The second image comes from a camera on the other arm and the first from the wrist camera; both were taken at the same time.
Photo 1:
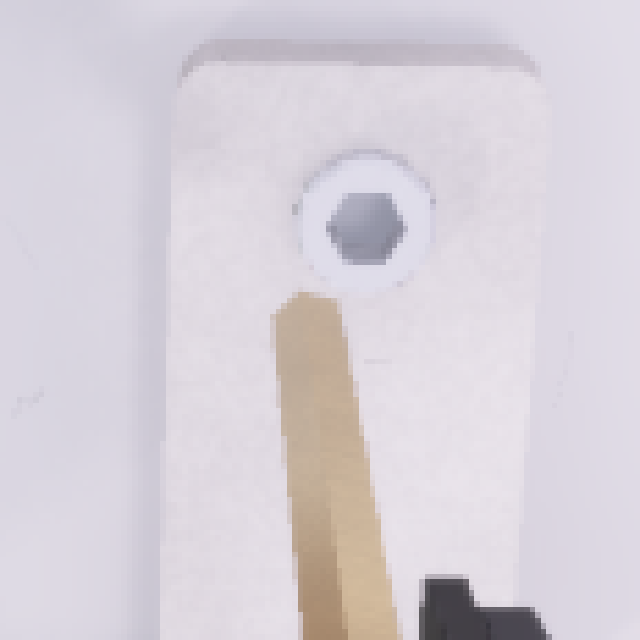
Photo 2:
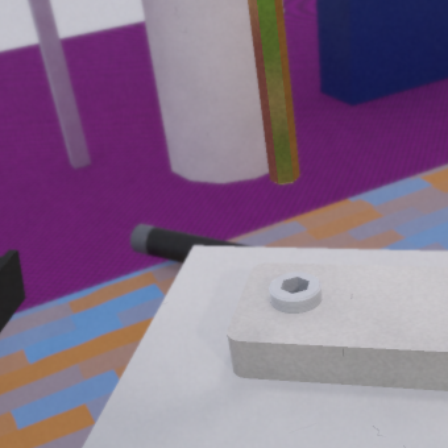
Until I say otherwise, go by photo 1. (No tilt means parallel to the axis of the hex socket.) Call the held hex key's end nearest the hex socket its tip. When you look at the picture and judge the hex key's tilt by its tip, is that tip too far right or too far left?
The tip is too far left.
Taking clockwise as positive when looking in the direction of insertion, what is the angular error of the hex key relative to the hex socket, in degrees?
14.9°
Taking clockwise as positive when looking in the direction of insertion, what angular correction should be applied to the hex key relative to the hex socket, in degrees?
-14.9°
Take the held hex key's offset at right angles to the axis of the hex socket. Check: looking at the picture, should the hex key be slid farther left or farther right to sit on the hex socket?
Farther right
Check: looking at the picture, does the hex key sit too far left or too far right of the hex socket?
Too far left
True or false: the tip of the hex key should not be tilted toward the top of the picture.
False
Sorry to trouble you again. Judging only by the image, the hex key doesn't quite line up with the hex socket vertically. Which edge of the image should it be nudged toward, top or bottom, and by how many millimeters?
Top, 0.6 mm
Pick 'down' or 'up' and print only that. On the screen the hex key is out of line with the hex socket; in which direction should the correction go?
up
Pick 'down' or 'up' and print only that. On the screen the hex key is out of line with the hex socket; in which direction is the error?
down
